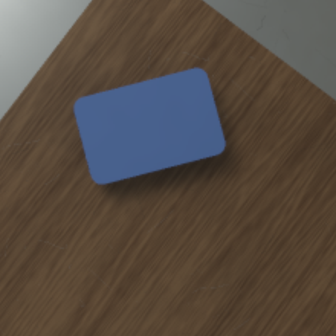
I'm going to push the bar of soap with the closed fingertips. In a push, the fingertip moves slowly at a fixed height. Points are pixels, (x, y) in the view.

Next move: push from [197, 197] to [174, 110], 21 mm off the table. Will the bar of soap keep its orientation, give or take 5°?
No

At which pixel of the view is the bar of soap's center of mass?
[147, 126]
